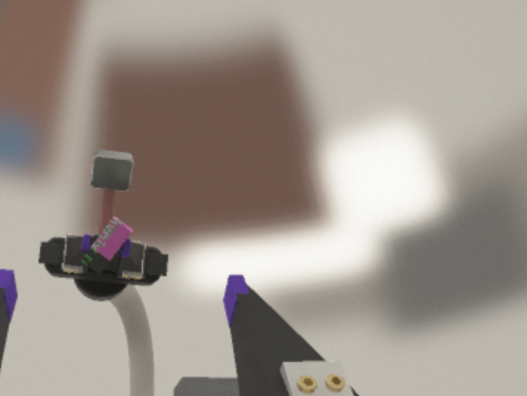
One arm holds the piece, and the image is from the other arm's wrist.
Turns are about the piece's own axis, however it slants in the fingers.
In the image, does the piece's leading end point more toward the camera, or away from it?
toward

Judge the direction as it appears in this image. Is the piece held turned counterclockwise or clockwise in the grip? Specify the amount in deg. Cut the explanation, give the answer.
30 degrees clockwise
